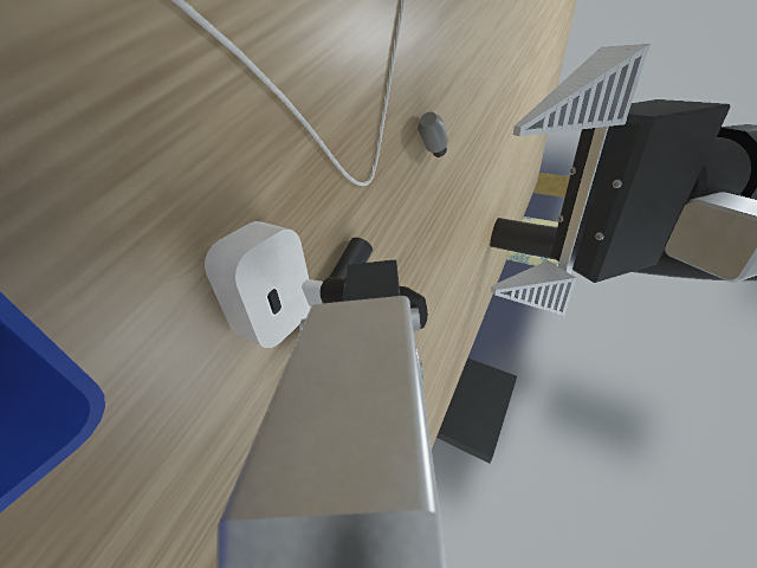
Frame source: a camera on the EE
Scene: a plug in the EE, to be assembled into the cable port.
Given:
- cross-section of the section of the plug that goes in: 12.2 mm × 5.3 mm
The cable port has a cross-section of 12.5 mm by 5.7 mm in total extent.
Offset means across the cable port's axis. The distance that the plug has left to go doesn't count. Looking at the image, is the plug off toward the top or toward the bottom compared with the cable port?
It's off toward the top of the image.
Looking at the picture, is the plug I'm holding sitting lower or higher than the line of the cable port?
higher
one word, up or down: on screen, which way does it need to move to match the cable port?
down
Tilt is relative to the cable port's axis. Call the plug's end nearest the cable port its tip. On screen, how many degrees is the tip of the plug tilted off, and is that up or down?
7°, down
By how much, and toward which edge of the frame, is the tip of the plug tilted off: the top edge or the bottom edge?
7° toward the bottom edge
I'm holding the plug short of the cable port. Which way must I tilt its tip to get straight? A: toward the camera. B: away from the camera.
A
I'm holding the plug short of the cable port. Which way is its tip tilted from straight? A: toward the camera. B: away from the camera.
B
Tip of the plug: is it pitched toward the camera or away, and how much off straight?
Away, 9°
